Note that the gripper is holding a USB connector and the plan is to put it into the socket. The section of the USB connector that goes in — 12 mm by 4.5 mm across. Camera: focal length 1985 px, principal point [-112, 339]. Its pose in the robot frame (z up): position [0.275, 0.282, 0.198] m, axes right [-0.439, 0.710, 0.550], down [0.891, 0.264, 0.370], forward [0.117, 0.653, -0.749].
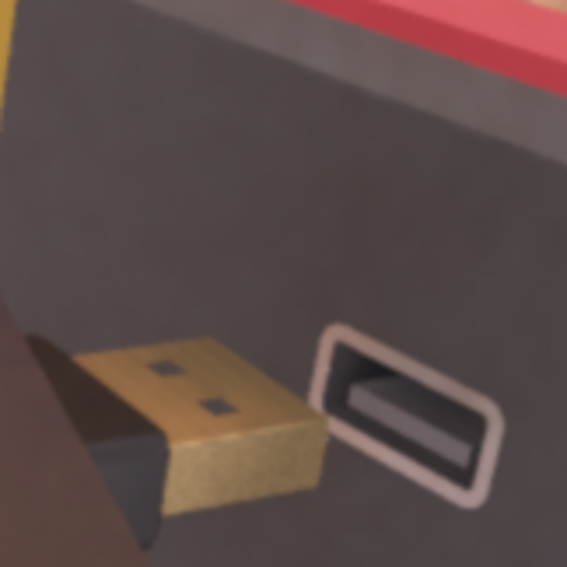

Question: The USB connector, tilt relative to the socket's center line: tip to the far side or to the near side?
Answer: Near side
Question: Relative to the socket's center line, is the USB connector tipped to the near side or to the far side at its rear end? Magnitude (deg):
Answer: 7° to the far side
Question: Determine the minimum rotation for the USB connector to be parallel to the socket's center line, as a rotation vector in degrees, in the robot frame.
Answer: [-6, -3, -2]
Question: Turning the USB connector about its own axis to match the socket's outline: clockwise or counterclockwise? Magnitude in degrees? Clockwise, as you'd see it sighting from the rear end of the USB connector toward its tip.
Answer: 1° counterclockwise
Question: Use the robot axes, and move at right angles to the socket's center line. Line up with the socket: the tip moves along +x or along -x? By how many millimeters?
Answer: 0.4 mm -x
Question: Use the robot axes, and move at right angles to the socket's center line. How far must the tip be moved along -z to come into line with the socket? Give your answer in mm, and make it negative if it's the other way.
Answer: -4.2
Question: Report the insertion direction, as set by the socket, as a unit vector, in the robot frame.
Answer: [-0.41, 0.91, 0.00]
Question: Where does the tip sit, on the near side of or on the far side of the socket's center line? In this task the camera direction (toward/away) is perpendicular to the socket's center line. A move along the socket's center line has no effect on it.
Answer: Far side
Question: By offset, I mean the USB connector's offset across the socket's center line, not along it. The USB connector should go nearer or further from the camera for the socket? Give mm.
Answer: Nearer, 3.8 mm.
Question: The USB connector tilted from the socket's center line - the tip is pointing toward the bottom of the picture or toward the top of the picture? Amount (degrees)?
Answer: 1° down
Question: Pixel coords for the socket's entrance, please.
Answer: [401, 413]
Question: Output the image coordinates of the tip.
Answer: [263, 409]
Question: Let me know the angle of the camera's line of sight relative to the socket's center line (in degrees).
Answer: 43
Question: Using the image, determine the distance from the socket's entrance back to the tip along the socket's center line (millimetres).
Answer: 7.4
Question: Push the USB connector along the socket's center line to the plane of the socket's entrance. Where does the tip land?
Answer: [349, 392]
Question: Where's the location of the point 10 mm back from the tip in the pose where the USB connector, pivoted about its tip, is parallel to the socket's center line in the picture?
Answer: [137, 433]
